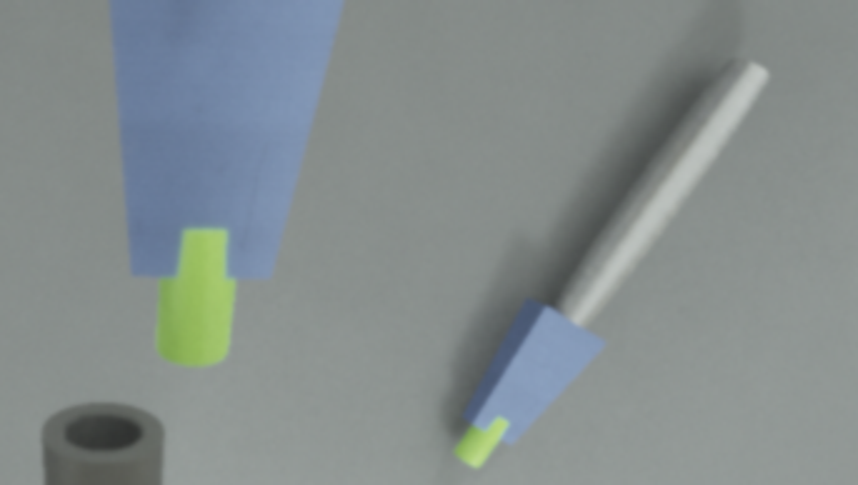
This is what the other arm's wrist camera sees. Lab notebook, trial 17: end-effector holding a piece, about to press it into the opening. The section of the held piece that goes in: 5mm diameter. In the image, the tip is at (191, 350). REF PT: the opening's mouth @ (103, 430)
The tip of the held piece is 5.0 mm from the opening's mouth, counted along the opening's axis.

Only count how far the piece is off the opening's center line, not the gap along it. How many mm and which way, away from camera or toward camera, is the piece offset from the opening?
3 mm away from the camera.
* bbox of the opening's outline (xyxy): [64, 412, 141, 450]
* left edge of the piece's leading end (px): (155, 349)
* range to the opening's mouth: 6.3 cm
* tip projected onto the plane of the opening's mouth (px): (187, 415)
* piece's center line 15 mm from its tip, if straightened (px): (207, 109)
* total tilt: 2°
